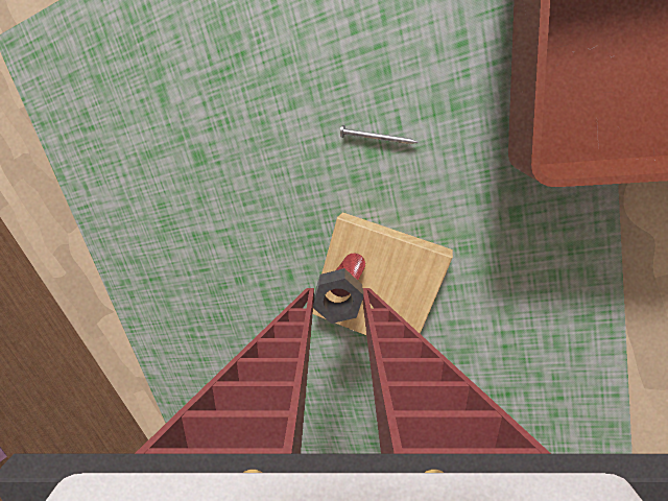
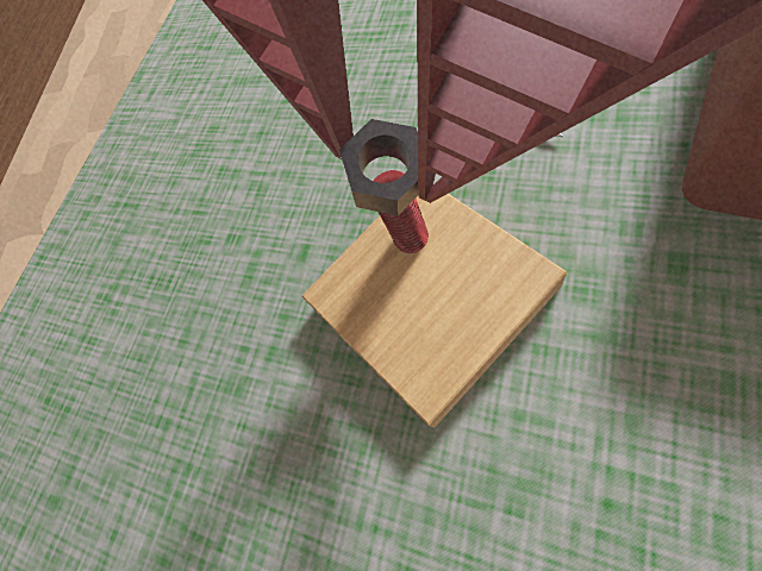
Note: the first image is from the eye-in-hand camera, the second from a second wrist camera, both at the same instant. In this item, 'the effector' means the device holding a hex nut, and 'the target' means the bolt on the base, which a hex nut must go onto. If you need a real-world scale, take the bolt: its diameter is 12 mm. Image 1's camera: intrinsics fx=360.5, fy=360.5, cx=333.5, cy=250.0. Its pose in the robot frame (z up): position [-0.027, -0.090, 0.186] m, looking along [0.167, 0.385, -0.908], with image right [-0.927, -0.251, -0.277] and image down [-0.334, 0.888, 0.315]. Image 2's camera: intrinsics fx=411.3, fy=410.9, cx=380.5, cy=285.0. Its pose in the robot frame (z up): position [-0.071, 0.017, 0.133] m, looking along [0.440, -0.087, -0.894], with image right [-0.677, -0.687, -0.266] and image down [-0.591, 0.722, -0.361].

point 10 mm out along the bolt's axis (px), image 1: [333, 295]
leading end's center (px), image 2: [385, 178]
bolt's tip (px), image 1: [340, 285]
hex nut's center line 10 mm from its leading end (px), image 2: [384, 159]
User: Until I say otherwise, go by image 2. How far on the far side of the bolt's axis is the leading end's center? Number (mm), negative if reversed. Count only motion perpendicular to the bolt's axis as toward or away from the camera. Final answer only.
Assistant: -0.2
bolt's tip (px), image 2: [389, 187]
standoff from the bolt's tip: 4.2 mm
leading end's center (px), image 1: [337, 290]
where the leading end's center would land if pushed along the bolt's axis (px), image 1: [340, 286]
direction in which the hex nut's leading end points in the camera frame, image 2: [0.05, 0.20, 0.98]
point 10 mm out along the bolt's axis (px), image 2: [379, 164]
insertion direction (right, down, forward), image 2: [0.27, 0.36, 0.89]
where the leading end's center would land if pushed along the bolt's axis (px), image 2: [389, 187]
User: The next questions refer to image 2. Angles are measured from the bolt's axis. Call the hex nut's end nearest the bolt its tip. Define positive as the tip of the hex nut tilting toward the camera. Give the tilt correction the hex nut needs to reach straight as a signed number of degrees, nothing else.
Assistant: 14
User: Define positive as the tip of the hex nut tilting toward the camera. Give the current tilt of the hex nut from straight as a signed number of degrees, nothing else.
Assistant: -14
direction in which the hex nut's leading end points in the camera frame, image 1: [0.00, -0.37, 0.93]
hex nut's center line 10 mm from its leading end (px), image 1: [338, 301]
